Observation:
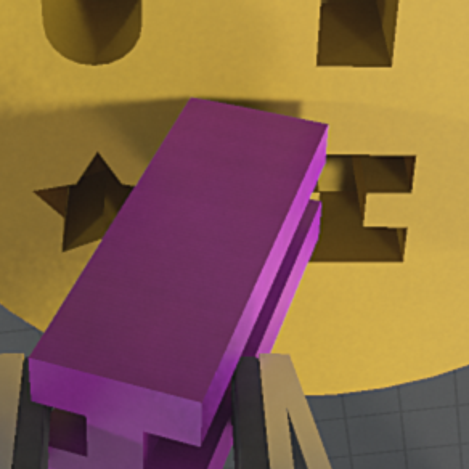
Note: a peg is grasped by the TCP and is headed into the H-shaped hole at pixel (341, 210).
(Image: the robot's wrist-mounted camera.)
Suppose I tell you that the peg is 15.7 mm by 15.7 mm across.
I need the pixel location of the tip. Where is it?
(255, 168)
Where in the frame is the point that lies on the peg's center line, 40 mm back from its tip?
(131, 411)
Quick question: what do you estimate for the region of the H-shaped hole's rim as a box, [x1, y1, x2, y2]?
[271, 154, 415, 262]
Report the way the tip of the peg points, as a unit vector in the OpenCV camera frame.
[0.34, -0.53, 0.77]
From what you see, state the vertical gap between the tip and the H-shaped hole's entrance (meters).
0.003 m
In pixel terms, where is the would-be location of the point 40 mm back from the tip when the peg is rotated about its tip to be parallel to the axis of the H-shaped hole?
(274, 431)
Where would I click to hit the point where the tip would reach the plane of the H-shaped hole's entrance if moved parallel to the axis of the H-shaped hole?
(254, 154)
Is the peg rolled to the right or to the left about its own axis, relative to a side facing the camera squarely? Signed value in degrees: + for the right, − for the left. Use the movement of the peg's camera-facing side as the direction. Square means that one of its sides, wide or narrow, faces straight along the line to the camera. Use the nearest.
-19
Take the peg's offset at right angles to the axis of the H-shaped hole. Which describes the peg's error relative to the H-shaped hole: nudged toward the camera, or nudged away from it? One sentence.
It's nudged toward the camera.
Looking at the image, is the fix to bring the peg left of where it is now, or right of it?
The fix is to bring it right.
